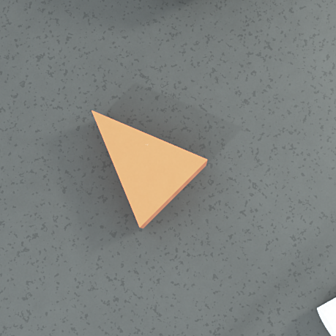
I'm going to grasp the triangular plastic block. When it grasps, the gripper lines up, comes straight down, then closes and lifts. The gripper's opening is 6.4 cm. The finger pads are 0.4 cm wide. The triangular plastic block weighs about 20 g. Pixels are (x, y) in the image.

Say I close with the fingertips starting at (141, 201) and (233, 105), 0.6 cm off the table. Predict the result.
A finger hits the triangular plastic block on the way in.
